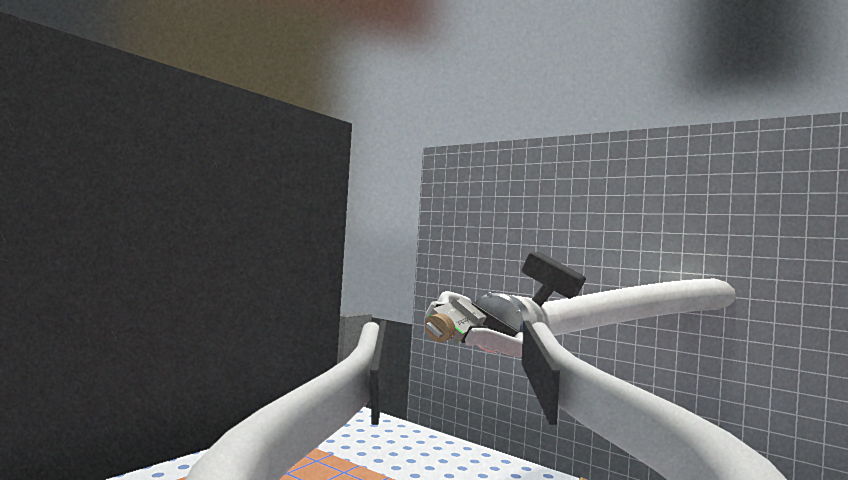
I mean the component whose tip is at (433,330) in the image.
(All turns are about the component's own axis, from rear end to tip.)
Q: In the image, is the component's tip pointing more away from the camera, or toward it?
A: toward
